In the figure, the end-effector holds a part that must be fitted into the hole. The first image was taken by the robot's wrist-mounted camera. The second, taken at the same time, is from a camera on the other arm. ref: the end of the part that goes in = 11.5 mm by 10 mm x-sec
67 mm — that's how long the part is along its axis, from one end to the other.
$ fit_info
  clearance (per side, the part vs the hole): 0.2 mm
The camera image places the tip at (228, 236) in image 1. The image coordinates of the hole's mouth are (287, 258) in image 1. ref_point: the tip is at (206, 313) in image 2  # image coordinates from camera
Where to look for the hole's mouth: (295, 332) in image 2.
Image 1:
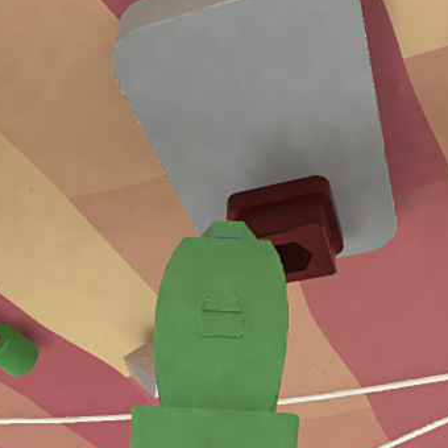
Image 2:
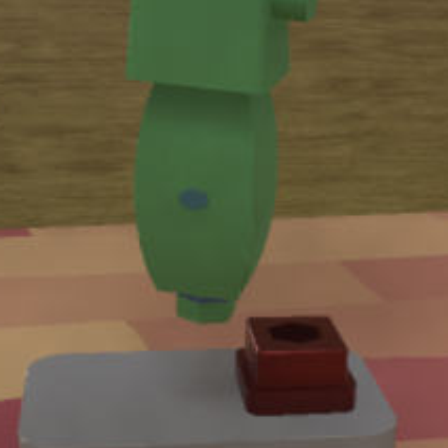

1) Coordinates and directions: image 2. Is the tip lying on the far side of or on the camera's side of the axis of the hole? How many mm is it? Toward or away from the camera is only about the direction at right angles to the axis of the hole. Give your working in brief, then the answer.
Image 2: tip at (206, 313), hole at (295, 332)
Image 1: tip at (228, 236), hole at (287, 258)
Let g be the gap along the axis, d the offset away from image 2's camera, and s the offset to the right in image 2
s ≈ -17.3 mm
In image 2 it looks 2.8 mm out along the axis: 0.94 g + 0.35 d + 0.02 s = 2.8
In image 1 it looks -11.5 mm across the axis (right is positive): 1.0 d + 0.08 s = -11.5
Solving: g = 7.1 mm, d = -10.1 mm
So: 10.1 mm to the camera's side

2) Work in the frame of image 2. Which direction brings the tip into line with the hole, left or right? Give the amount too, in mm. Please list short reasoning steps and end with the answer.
Tip at (206, 313), hole at (295, 332)
Gap along the axis ≈ 7.1 mm
Pushed straight in, it lands at (206, 349)
Its miss has a component of 88.6 px left
Scale that way ≈ 5.13 px/mm
Offset = 88.6 / 5.13 = 17.3 mm
So: 17.3 mm right

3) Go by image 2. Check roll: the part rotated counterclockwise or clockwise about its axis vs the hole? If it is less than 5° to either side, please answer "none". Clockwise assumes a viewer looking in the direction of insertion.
clockwise

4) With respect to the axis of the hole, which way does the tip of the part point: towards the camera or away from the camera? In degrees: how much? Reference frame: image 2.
2° away
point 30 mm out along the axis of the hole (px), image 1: (291, 375)
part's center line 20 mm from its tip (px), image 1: (223, 321)
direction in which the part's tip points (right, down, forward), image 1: [0.05, -0.86, 0.51]
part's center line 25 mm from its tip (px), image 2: (209, 179)
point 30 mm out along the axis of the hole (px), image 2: (300, 180)
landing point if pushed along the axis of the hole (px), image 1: (229, 210)

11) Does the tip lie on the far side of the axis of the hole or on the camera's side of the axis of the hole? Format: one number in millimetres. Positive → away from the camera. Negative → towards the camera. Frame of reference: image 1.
-15.7

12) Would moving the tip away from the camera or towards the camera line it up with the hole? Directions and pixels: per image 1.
away
